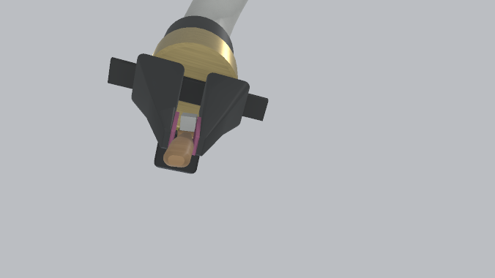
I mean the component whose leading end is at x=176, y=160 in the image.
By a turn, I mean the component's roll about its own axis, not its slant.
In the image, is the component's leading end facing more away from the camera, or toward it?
Toward

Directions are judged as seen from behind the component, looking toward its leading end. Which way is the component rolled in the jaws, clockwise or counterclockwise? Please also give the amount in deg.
7 degrees clockwise
